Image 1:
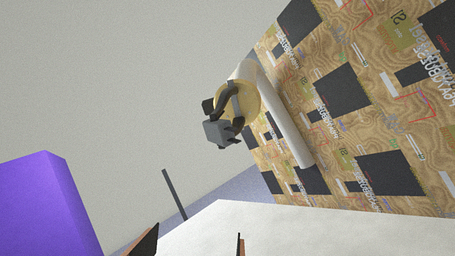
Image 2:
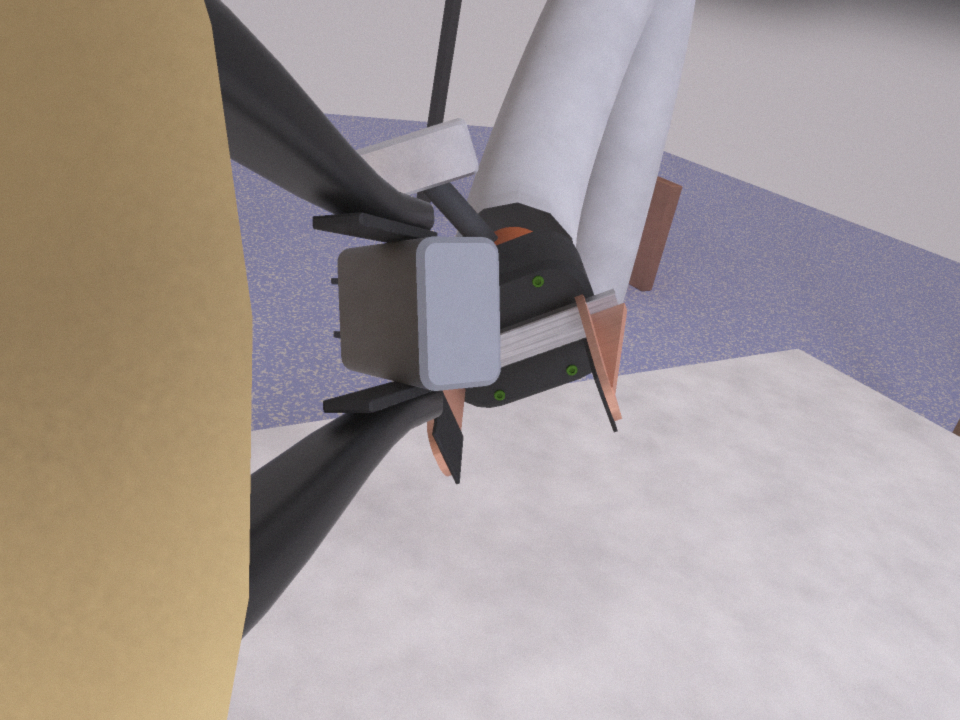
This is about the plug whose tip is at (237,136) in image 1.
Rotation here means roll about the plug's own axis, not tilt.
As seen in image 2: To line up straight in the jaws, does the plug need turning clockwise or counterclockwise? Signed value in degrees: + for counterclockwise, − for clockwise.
0
